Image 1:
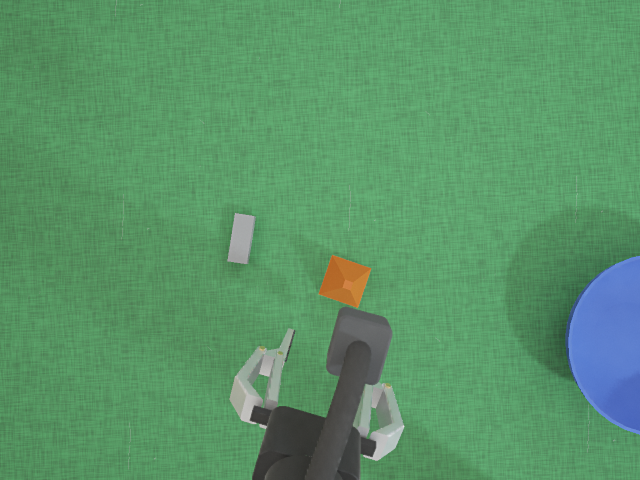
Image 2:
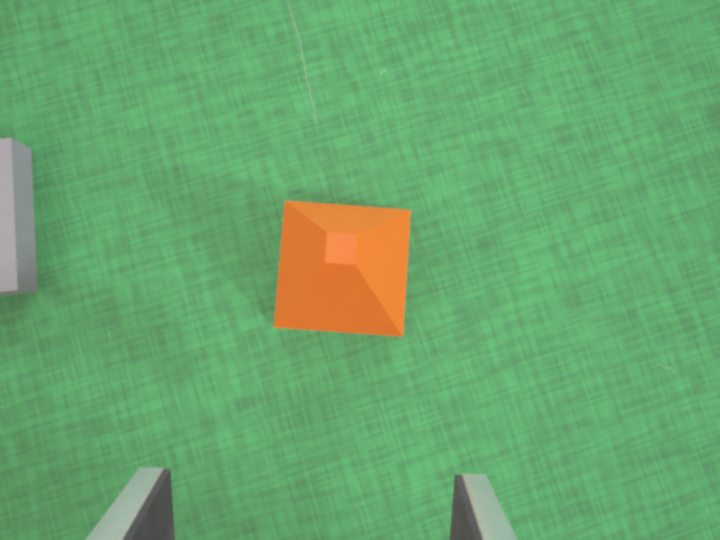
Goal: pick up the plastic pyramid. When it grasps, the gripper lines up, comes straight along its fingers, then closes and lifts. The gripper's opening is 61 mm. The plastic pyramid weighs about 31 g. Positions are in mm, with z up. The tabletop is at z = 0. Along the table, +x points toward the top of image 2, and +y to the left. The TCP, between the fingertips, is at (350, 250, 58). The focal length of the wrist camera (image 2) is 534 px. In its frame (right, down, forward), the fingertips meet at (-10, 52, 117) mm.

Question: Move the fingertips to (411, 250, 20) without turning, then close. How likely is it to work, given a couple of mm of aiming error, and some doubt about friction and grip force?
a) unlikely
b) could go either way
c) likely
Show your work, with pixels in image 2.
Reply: Open fingertips: (223, 255) and (424, 260)
Their height above the table: 20 mm
Way in: clear.
The fingers overlap it by 25 mm from their tips.
Width at the pads: 29 mm
Once gripped, the pads press on it about 20° from head-on.
Weight: about 31 g
Center of mass: (342, 263)
The pads can hold that.
Answer: c

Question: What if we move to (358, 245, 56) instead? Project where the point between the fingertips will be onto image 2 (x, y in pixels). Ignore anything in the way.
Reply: (338, 470)

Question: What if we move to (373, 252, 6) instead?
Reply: (318, 381)
